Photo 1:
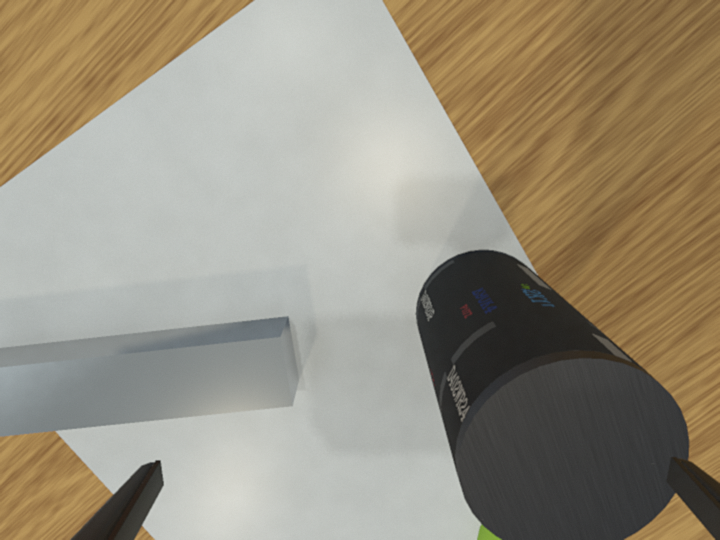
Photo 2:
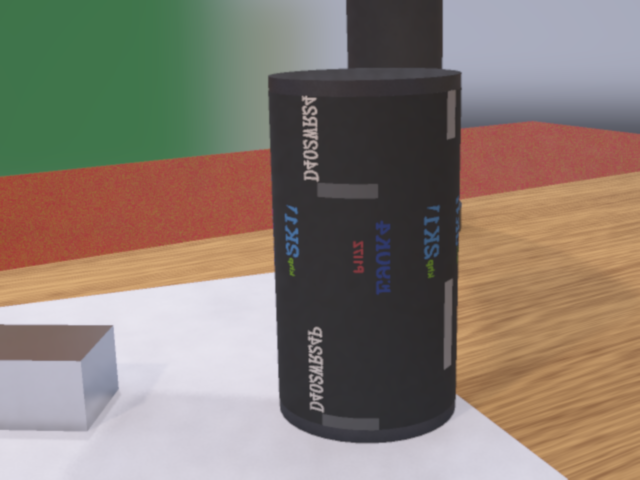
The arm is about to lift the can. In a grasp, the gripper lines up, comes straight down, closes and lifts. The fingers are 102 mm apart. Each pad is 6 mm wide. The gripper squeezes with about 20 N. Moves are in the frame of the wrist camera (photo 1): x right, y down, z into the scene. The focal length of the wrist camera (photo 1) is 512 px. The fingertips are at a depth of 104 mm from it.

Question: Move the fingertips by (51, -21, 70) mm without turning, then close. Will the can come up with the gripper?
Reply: No
